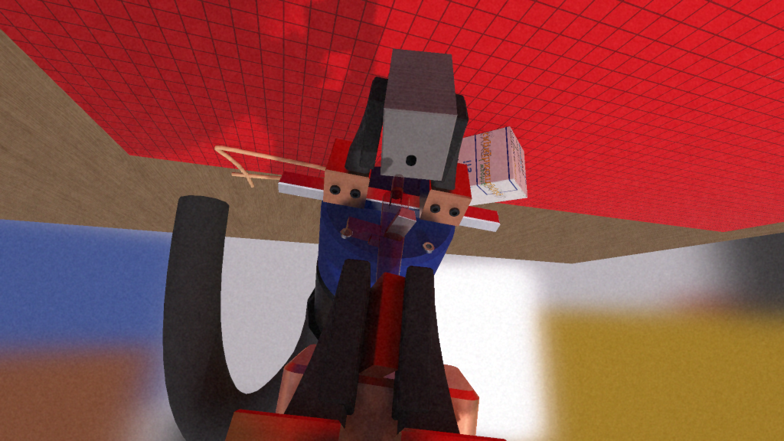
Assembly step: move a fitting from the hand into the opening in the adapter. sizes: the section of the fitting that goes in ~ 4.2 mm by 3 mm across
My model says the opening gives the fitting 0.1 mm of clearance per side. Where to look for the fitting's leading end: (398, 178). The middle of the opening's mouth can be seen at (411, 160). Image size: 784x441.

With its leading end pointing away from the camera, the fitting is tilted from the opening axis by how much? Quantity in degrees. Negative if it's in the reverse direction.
-4
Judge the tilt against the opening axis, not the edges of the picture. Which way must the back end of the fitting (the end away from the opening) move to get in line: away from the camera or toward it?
Toward it
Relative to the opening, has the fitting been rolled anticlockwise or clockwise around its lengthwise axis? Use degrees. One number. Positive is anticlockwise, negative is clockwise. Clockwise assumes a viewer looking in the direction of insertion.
-18
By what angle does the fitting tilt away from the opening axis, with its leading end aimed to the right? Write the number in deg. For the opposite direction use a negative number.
1
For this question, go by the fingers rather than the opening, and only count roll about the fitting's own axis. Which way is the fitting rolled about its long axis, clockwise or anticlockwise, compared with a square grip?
clockwise
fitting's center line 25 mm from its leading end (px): (390, 252)
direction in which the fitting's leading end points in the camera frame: [0.09, -0.81, 0.58]
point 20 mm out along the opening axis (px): (408, 208)
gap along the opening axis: 8.4 mm
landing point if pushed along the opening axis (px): (399, 159)
